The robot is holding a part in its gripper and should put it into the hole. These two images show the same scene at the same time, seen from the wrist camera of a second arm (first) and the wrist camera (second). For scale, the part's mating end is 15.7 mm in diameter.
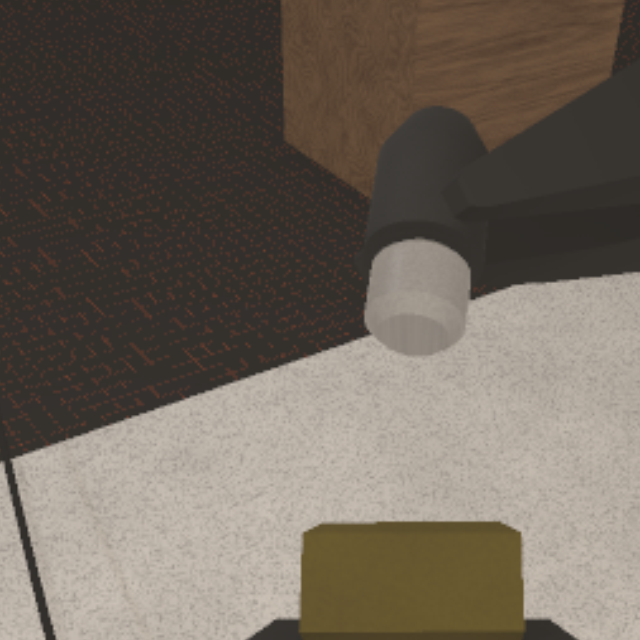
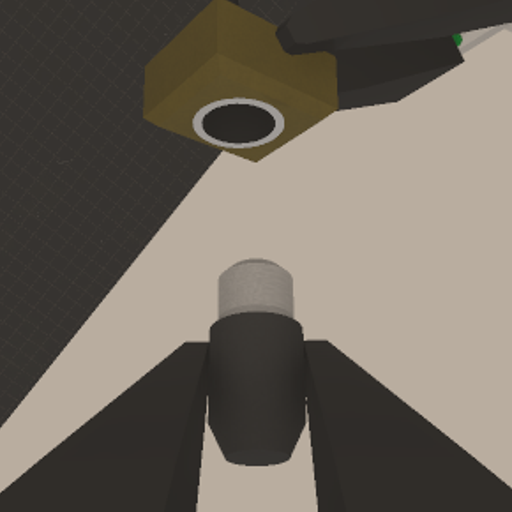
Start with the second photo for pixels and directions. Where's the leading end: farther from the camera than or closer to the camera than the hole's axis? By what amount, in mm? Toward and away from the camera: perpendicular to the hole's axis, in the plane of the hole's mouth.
farther, 1.8 mm

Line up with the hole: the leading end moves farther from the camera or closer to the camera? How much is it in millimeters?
closer, 1.8 mm

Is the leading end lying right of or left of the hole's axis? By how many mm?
right, 3.5 mm

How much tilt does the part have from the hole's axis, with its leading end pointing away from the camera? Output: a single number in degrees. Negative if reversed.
8

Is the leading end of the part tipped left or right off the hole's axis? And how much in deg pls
0 degrees

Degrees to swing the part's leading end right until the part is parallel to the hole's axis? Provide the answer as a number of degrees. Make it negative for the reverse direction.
0
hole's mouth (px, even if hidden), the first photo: (408, 555)
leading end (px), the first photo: (413, 335)
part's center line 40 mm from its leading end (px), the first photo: (439, 136)
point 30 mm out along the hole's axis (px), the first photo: (408, 373)
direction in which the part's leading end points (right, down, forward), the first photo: [-0.11, 0.92, -0.37]
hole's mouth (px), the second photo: (238, 124)
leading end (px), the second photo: (255, 271)
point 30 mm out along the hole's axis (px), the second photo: (239, 249)
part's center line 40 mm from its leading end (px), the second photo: (257, 456)
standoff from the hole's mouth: 34.3 mm
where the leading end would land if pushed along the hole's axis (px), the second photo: (254, 128)
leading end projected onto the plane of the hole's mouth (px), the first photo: (413, 546)
